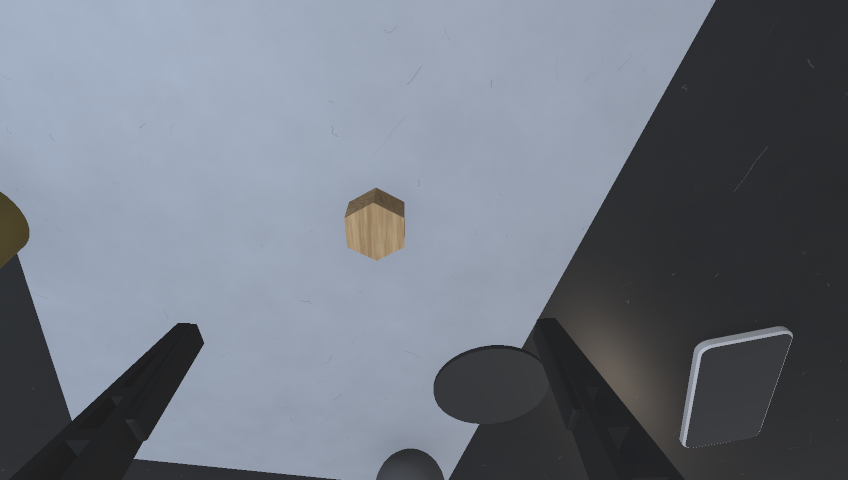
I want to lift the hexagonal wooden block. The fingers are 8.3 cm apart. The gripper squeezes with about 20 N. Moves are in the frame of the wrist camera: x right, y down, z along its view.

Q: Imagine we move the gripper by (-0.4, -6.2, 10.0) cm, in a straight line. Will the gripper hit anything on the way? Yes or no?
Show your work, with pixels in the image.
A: Path of the gripper's tip: (370, 330) to (389, 162)
Height above the table: 15.1 cm to 3.3 cm
Nothing is in the way.
Answer: No

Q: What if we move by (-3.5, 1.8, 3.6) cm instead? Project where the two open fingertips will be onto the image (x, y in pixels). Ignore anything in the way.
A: (159, 359) and (405, 355)

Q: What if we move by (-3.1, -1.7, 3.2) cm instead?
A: (161, 258) and (414, 256)
